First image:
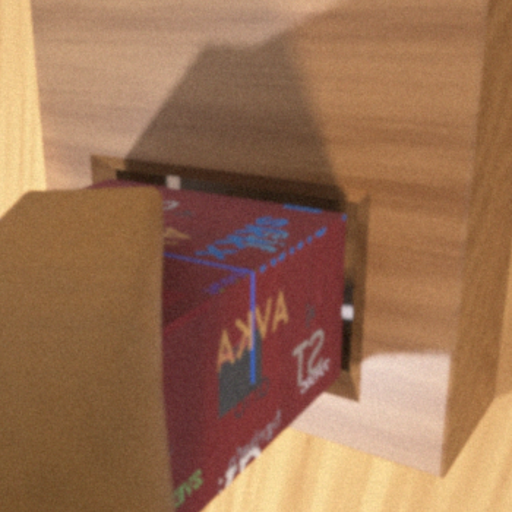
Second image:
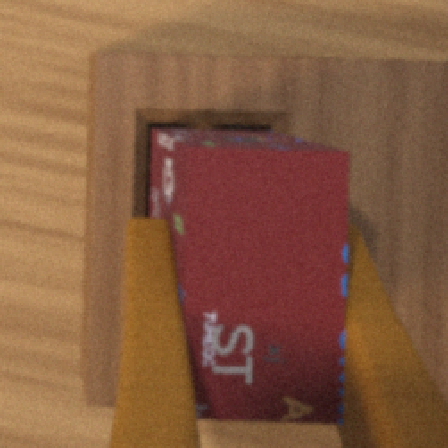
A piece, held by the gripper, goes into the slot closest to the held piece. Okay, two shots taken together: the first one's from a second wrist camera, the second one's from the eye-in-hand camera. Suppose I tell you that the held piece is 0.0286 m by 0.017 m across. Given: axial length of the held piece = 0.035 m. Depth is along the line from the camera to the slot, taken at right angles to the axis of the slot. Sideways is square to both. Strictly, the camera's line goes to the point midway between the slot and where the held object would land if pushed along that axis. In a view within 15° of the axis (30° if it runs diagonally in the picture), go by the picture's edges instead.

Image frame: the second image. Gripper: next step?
It's lined up and straight, so slide it straight in.
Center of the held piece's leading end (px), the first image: (217, 271)
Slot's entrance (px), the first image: (215, 269)
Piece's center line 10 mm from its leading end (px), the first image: (162, 303)
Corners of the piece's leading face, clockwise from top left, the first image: (109, 178), (346, 214), (340, 376), (118, 315)
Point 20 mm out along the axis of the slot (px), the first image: (93, 339)
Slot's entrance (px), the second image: (209, 229)
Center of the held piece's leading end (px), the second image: (209, 232)
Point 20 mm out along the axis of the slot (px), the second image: (238, 255)
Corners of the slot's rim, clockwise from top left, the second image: (148, 122), (276, 125), (270, 336), (143, 332)
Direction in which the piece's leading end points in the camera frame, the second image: [0.01, 0.01, 1.00]
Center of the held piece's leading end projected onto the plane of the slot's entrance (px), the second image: (209, 231)
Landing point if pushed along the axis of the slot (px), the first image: (218, 270)
